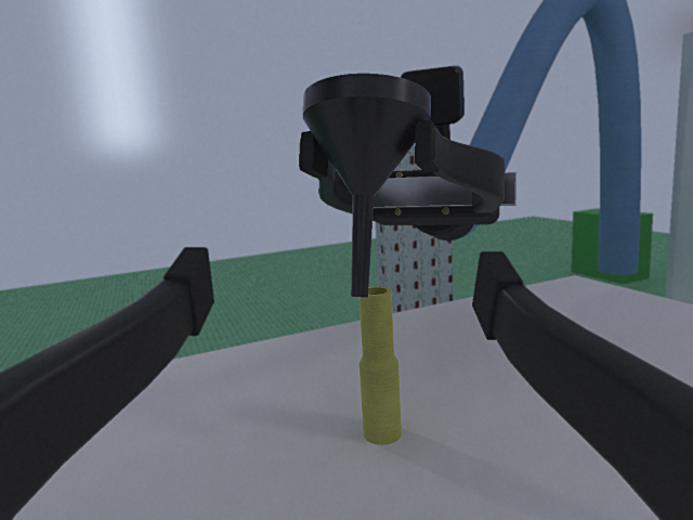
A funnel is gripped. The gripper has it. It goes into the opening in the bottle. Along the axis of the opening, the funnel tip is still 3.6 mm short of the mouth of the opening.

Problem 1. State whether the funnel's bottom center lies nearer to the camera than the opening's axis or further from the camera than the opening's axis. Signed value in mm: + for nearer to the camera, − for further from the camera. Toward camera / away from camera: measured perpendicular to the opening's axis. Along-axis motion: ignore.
20.4
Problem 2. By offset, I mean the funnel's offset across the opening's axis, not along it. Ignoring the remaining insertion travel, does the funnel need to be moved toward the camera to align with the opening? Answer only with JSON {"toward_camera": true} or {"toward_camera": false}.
{"toward_camera": false}
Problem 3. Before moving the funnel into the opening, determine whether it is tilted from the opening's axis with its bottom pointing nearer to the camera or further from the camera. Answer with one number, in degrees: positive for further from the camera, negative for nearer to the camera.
-15.3
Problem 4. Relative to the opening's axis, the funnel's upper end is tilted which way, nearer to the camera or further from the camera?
further
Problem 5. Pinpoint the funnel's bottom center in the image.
x=359, y=296
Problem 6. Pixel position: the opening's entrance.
x=375, y=290
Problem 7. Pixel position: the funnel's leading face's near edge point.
x=359, y=297
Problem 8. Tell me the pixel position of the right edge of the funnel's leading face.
x=368, y=297
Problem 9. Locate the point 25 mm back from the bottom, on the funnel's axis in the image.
x=361, y=243
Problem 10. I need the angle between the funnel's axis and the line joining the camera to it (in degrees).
88.2
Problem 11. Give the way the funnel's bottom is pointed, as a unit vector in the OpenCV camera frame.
[-0.04, 1.00, -0.07]
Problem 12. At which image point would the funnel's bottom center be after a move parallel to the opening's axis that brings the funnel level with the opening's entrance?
x=360, y=304
